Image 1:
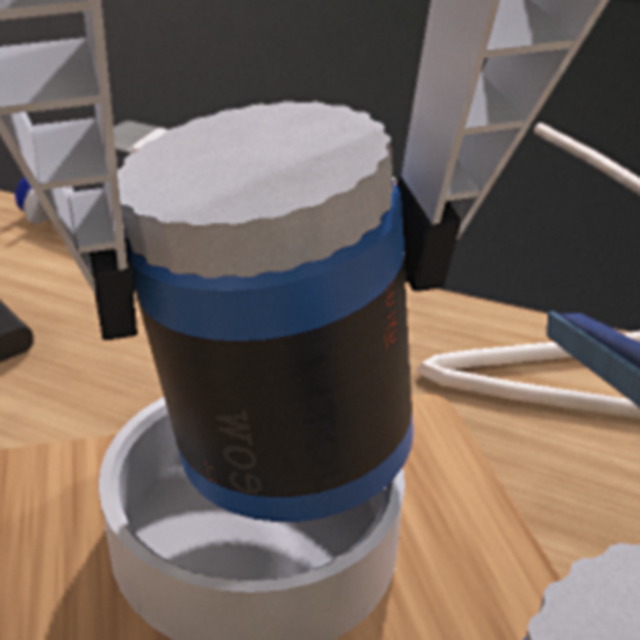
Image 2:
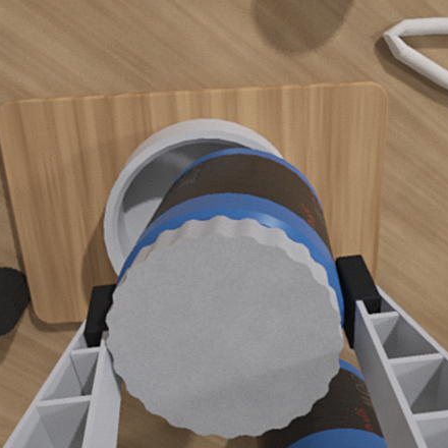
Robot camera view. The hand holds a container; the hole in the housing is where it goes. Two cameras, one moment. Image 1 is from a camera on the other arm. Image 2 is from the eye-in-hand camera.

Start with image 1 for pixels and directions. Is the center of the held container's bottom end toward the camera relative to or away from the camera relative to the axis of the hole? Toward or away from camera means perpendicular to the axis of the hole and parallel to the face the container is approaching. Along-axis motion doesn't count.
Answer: away
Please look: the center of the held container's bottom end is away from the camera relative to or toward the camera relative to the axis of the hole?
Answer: away
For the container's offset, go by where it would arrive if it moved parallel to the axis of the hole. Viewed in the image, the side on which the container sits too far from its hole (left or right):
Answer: Right
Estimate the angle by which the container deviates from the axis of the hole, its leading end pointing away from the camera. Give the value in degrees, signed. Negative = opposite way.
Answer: 2
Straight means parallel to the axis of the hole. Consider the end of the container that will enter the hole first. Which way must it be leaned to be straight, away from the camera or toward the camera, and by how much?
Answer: Toward the camera, 2°
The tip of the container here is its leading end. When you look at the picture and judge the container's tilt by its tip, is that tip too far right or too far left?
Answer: The tip is too far right.
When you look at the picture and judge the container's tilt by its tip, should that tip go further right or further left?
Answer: The tip should go further left.
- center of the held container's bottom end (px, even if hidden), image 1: (294, 437)
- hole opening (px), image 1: (249, 468)
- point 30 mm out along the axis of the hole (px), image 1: (246, 381)
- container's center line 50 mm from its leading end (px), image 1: (269, 286)
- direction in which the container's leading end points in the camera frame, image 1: [0.18, 0.81, 0.56]
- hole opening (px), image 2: (207, 233)
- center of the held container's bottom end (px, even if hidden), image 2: (241, 227)
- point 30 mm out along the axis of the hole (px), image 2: (209, 263)
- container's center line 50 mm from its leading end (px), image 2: (232, 284)
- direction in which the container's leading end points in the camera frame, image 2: [0.08, -0.39, 0.92]
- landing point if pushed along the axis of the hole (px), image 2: (240, 222)
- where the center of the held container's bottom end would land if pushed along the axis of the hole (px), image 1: (294, 453)
